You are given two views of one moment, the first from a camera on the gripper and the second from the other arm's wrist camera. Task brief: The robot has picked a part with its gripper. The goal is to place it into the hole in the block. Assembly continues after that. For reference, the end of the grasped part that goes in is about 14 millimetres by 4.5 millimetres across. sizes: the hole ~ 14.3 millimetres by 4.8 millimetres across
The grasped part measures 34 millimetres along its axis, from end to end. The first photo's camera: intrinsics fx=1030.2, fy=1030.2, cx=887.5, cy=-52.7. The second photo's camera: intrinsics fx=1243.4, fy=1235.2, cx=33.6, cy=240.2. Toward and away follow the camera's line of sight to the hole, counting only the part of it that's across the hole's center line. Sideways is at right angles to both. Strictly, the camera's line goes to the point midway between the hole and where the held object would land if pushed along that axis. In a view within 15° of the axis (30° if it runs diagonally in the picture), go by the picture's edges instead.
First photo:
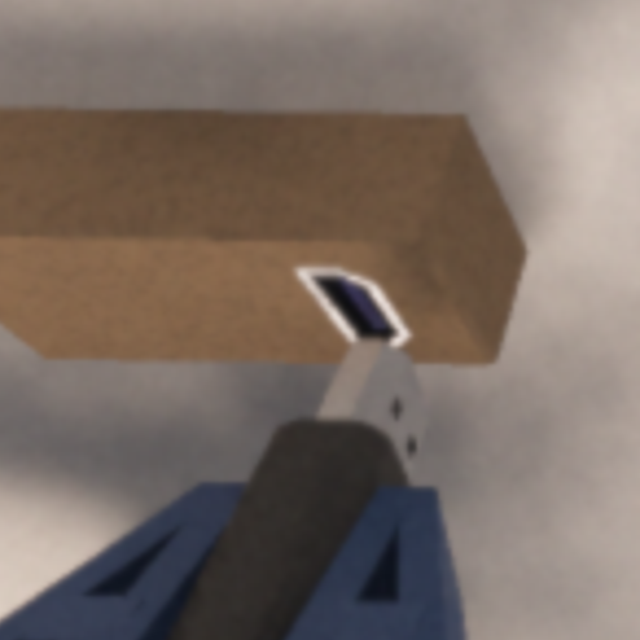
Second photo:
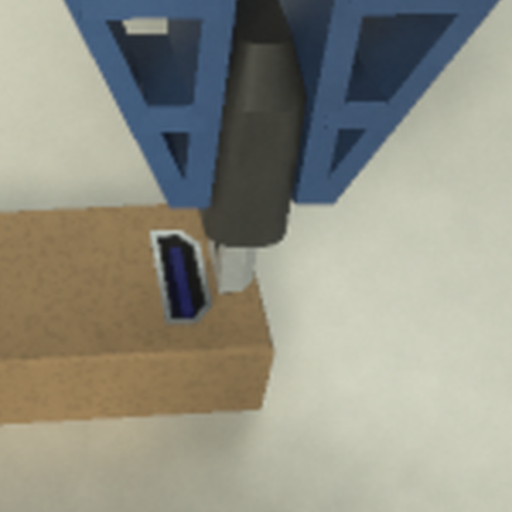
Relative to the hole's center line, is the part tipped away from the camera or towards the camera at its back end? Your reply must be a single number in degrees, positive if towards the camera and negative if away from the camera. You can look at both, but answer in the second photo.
-10
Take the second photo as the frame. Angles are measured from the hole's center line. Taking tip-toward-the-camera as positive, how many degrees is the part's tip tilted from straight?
10 degrees
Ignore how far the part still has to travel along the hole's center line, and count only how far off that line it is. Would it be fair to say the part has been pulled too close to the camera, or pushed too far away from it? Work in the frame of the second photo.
pulled
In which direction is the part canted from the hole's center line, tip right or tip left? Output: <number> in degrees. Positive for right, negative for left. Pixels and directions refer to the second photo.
+2
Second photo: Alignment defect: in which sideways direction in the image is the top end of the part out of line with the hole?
Left
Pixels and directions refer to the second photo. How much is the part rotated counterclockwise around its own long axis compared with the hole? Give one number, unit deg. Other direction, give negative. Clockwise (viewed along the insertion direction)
-2
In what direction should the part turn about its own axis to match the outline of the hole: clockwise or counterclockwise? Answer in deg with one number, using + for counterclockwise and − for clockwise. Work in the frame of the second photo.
+2
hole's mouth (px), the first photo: [359, 310]
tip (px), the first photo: [397, 383]
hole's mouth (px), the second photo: [181, 275]
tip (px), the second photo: [228, 257]
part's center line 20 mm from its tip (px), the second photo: [244, 123]
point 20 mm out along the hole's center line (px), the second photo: [197, 166]
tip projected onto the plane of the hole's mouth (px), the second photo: [222, 287]
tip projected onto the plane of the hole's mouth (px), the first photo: [418, 322]
